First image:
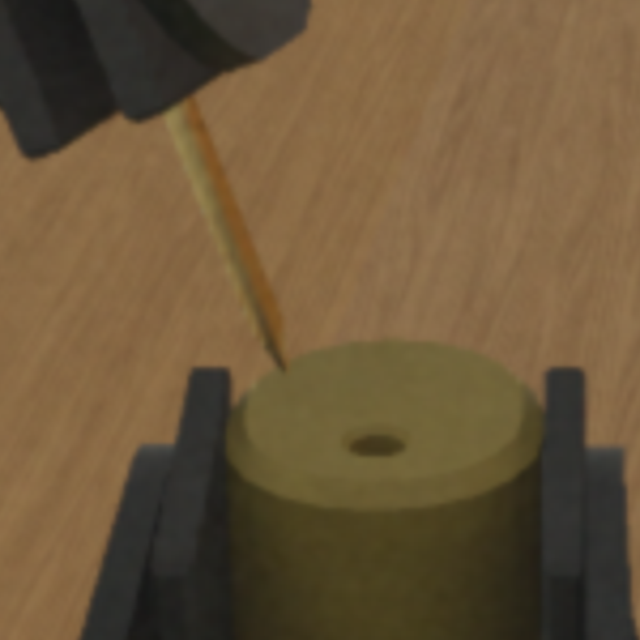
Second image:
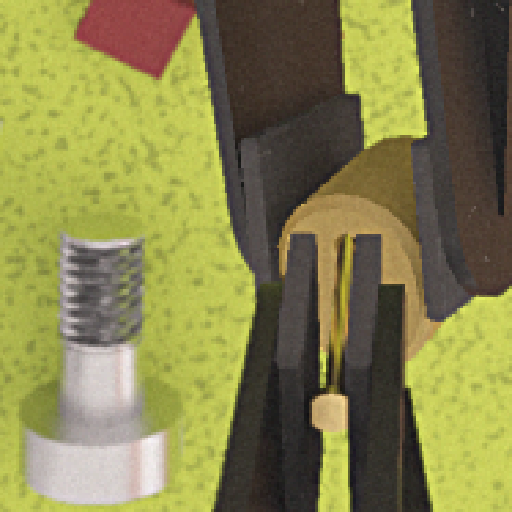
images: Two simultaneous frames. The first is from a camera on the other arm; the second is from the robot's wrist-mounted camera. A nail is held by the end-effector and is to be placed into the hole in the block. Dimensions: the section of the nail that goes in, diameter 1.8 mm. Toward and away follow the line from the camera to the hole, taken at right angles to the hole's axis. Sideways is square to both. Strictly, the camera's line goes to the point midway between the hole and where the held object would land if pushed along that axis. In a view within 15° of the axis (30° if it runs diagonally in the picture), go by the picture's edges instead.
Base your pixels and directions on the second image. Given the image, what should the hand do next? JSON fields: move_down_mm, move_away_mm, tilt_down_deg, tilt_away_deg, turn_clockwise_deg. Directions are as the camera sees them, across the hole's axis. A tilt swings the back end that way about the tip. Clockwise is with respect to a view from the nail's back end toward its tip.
{"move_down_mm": 1.1, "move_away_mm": 6.3, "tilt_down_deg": -22, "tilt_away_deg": 10, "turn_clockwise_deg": 0}
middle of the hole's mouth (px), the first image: [376, 440]
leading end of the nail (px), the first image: [286, 372]
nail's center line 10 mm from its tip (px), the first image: [213, 192]
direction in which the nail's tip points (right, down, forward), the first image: [0.36, 0.93, 0.11]
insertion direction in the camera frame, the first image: [-0.01, 0.95, 0.30]
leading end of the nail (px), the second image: [347, 233]
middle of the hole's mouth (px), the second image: [345, 251]
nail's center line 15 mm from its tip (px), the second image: [339, 327]
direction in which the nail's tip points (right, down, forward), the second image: [0.01, -0.44, 0.90]
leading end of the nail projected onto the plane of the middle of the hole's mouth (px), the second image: [375, 207]
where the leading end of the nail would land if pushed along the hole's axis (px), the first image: [289, 483]
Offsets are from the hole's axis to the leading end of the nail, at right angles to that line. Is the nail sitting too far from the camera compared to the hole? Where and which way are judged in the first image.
No
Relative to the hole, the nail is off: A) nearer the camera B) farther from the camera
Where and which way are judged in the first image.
A
